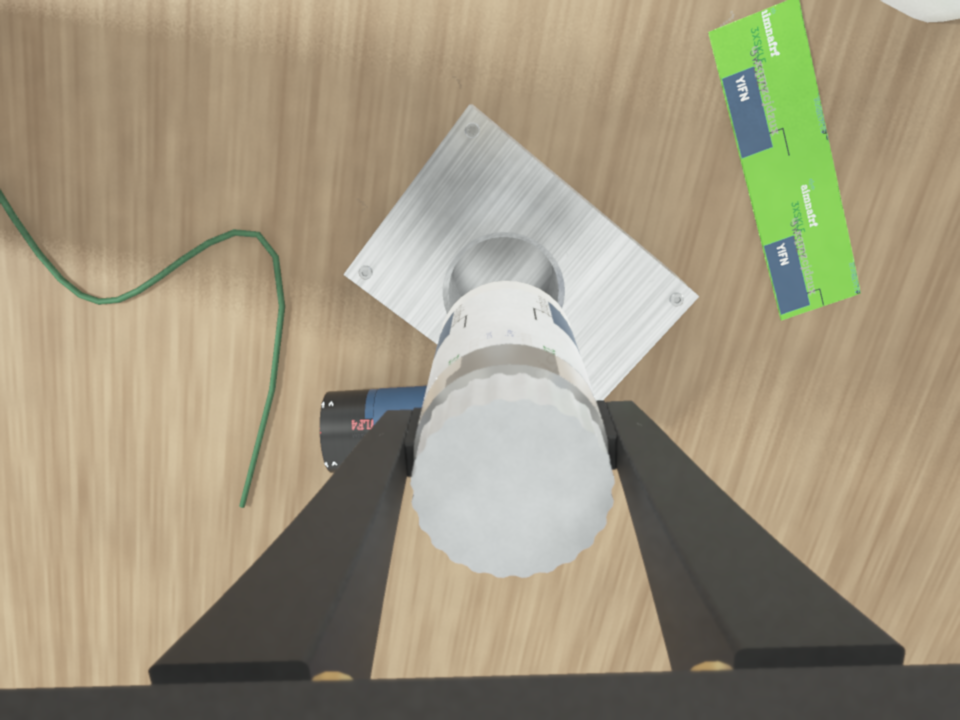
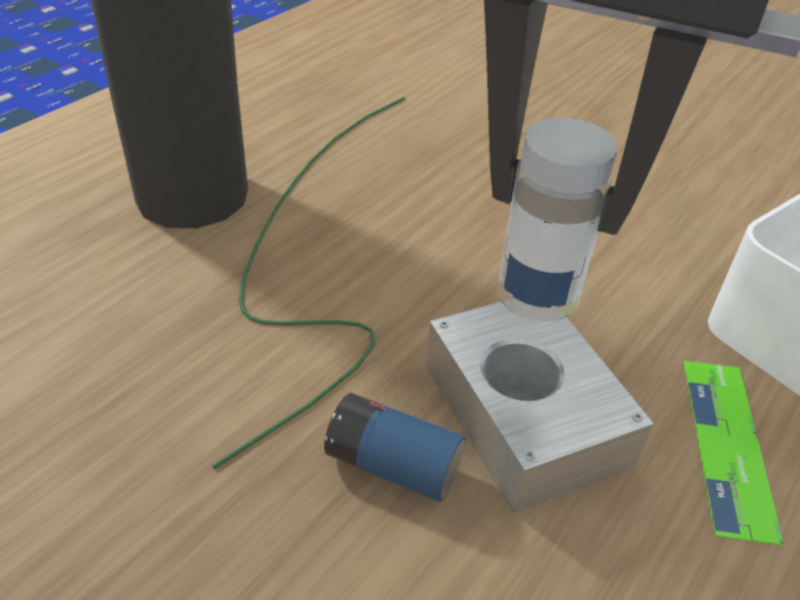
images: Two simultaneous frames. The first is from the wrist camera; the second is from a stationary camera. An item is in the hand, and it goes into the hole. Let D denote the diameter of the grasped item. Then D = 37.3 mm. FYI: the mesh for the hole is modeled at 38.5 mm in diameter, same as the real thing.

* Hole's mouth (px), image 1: (503, 293)
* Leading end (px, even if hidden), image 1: (505, 344)
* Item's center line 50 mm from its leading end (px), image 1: (509, 417)
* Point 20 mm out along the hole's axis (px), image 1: (504, 308)
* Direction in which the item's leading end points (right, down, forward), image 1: [0.02, -0.34, 0.94]
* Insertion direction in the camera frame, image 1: [0.02, -0.34, 0.94]
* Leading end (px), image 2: (537, 296)
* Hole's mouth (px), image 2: (522, 368)
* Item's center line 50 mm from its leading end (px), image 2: (556, 207)
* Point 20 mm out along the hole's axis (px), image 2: (528, 340)
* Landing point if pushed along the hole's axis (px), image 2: (521, 370)
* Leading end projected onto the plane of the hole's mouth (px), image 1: (503, 297)
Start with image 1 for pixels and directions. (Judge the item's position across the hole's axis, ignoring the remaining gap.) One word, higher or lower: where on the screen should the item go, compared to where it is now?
higher
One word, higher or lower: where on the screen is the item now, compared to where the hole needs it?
lower
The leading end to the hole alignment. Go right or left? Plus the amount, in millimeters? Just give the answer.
0 mm
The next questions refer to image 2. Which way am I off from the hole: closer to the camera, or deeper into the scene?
Closer to the camera.
